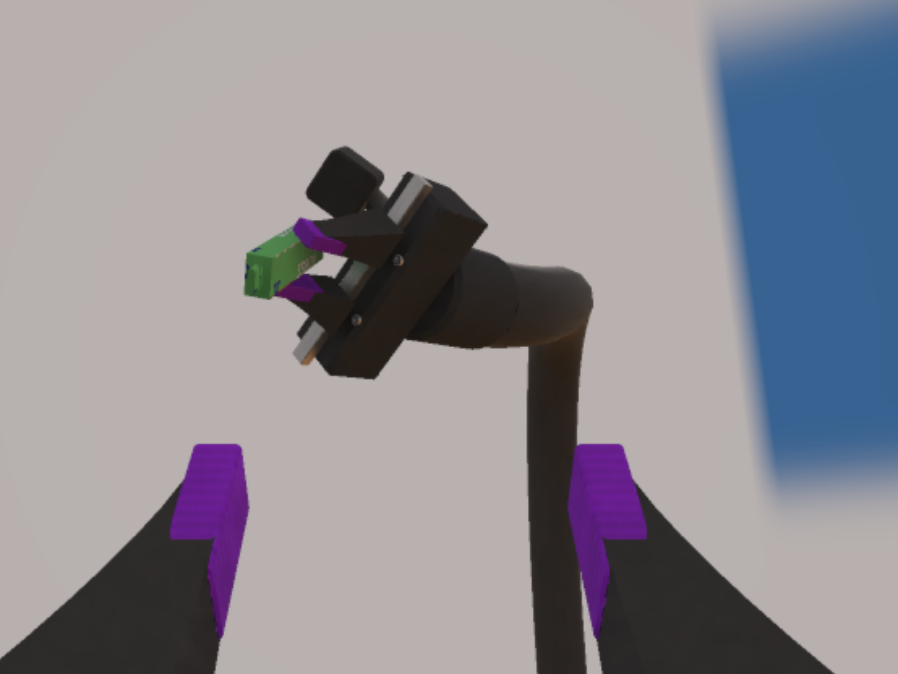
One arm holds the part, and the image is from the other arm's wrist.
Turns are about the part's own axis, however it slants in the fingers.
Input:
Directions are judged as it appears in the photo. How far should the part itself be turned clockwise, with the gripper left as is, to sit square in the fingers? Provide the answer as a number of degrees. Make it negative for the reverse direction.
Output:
27
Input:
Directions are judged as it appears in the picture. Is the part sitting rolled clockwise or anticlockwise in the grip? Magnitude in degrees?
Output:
Anticlockwise, 27 deg
